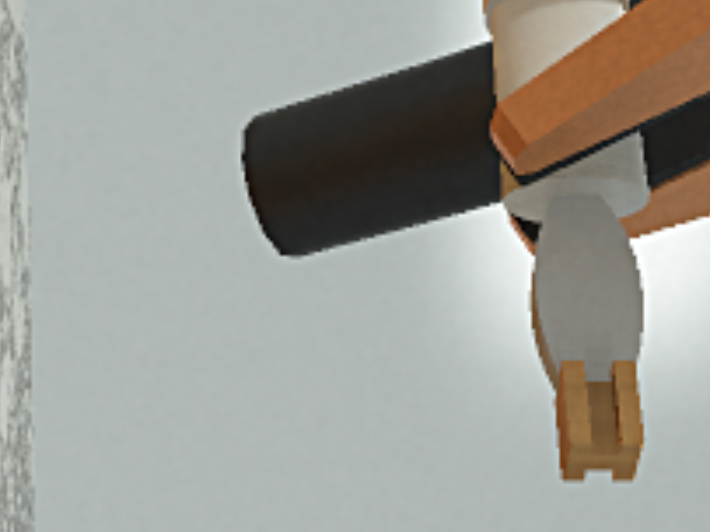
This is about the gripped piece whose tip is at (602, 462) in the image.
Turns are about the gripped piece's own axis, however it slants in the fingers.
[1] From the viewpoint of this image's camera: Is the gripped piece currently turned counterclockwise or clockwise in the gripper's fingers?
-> clockwise
